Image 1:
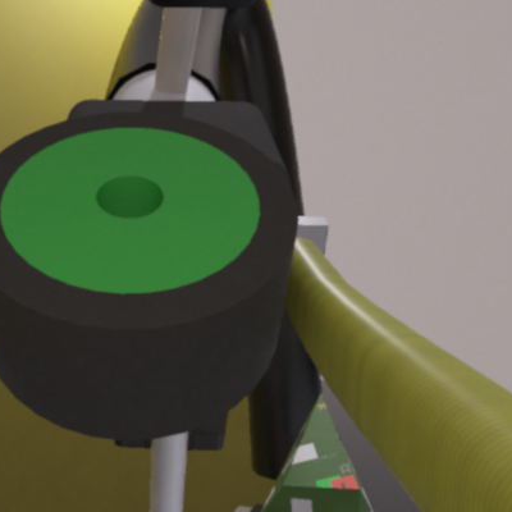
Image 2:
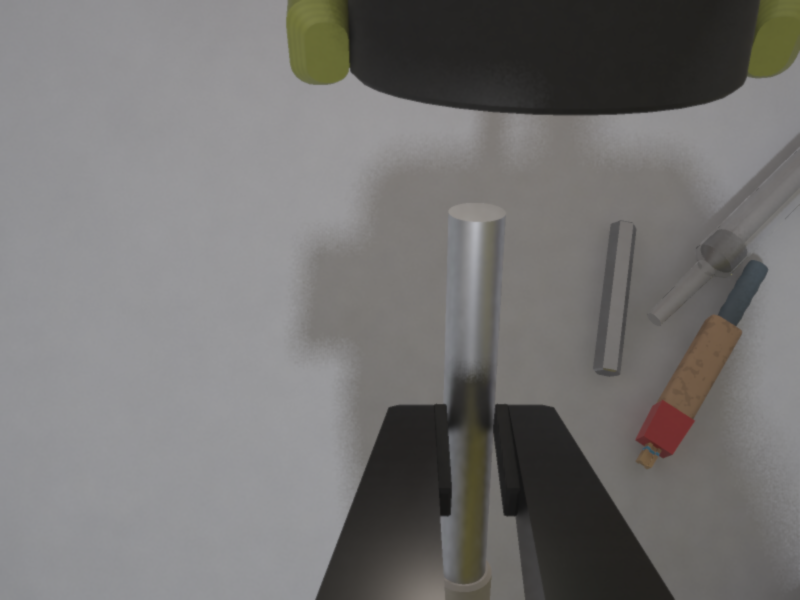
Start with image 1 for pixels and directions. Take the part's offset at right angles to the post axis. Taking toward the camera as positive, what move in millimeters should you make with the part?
-3 mm
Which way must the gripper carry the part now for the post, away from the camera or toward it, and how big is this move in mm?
Away from the camera, 3 mm.
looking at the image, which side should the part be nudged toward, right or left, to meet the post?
right
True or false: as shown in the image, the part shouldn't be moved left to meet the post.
True
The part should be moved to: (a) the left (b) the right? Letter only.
b
